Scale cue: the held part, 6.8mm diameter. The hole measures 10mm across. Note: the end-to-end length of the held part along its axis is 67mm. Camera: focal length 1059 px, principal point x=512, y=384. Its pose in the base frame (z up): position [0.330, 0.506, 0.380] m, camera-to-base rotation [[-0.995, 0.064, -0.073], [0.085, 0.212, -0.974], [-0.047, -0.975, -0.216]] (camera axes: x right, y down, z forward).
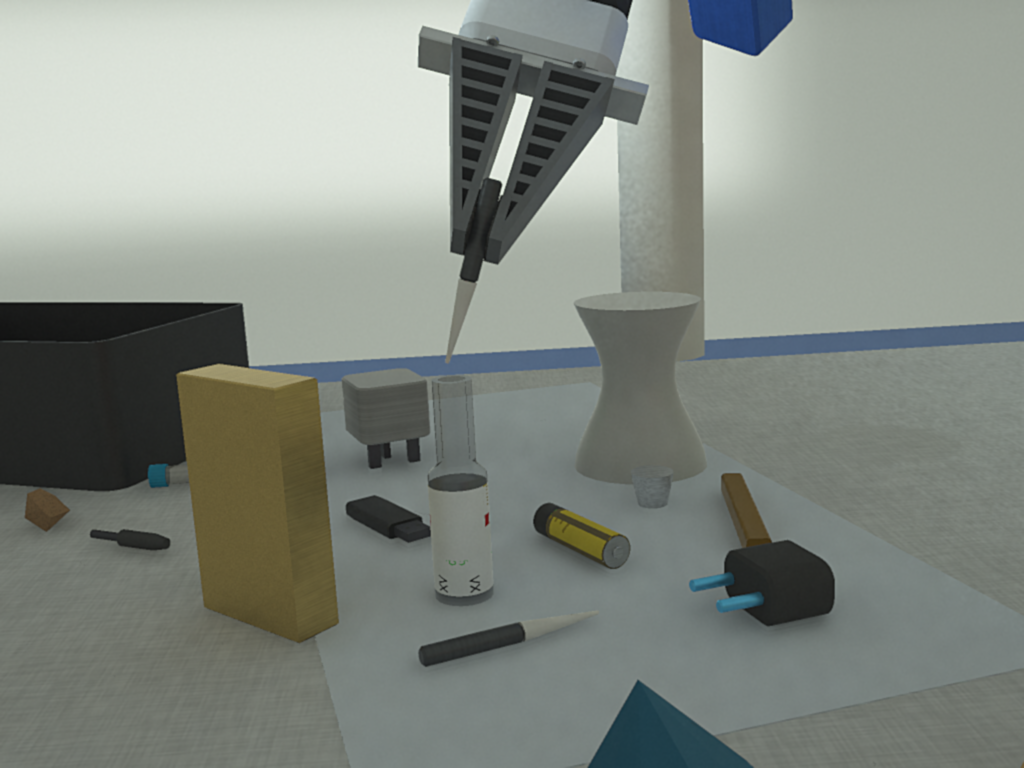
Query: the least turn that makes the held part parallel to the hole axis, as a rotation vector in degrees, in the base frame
[-1, 18, 0]
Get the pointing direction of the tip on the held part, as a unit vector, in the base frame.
[0.30, 0.03, -0.95]
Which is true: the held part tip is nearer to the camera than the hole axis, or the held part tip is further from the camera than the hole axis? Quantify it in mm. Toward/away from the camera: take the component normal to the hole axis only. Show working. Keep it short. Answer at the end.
Tip at x=447, y=362, hole at x=451, y=379
Gap along the axis ≈ 7.2 mm
Pushed straight in, it lands at x=448, y=382
Its miss has a component of 3.4 px nearer to the camera
Scale that way ≈ 0.58 px/mm
Offset = 3.4 / 0.58 = 5.9 mm
Final answer: 5.9 mm nearer
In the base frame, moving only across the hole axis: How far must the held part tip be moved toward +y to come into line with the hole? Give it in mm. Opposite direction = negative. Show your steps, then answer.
Move to the right ≈ 1.3 mm, along [-1.00, 0.02, 0.00]
Move further from the camera ≈ 5.8 mm, along [-0.02, -1.00, 0.00]
y: 1.3 × 0.02 + 5.8 × -1.0 = -5.8 mm
Final answer: -5.8
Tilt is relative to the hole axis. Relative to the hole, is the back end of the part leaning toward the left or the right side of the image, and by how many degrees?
Toward the right side, 18 degrees
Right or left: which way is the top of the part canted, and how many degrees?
Right, 18 degrees
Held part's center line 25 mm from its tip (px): x=464, y=295
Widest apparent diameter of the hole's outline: 28 px
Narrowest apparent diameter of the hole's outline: 6 px
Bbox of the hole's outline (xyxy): [437, 376, 465, 382]
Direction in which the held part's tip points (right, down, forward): [-0.25, 0.95, 0.16]
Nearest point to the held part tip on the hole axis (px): x=450, y=359
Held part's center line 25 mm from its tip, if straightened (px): x=442, y=293
